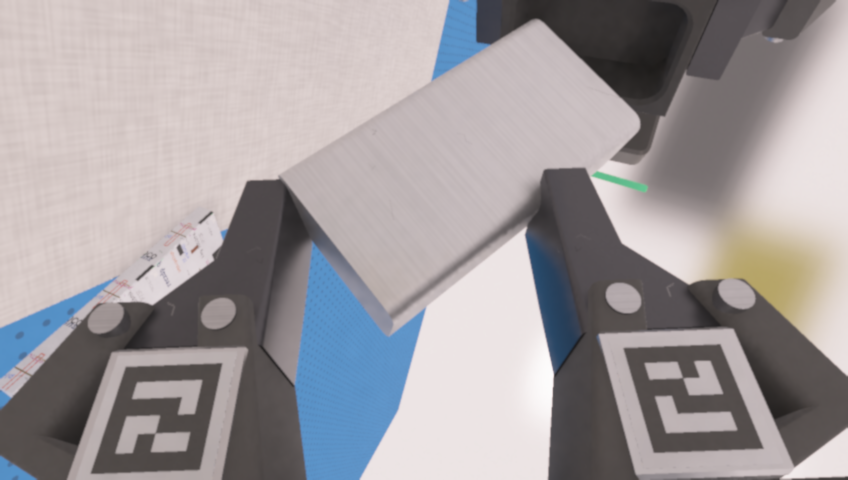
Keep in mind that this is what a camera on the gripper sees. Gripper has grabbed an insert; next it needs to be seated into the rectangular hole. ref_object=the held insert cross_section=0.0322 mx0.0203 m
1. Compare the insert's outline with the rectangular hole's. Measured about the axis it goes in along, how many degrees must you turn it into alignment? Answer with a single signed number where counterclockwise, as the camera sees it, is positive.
+18.6 degrees
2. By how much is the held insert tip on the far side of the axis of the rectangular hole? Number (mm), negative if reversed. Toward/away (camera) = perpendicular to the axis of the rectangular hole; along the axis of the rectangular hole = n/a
3.4
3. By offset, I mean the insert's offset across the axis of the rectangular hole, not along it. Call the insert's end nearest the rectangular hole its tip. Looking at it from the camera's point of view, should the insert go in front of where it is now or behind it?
front
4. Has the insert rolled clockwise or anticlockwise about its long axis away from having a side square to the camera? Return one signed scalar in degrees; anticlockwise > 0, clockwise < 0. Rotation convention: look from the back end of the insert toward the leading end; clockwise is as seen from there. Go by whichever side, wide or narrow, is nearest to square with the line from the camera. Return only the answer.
15.6
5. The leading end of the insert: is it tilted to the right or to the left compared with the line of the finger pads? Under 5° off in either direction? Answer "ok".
right
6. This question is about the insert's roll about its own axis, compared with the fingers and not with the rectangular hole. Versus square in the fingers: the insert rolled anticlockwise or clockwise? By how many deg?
clockwise, 12.1°
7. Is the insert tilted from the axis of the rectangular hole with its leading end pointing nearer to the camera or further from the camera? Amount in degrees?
nearer, 3.1°
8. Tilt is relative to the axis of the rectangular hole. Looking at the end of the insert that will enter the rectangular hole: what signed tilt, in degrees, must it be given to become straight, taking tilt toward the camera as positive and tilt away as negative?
-3.1°
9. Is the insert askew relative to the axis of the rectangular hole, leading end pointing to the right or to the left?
right
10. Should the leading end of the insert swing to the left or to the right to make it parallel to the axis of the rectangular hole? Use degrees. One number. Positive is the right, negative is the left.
-27.8
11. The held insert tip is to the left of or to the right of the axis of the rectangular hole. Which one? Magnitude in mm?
left, 1.1 mm
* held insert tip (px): (566,97)
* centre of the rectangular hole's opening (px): (588,49)
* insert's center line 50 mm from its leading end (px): (386,224)
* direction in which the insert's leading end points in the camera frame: [0.77, -0.57, 0.30]
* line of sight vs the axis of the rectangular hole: 33.7°
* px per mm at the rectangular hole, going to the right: 4.5
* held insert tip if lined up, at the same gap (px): (575,86)
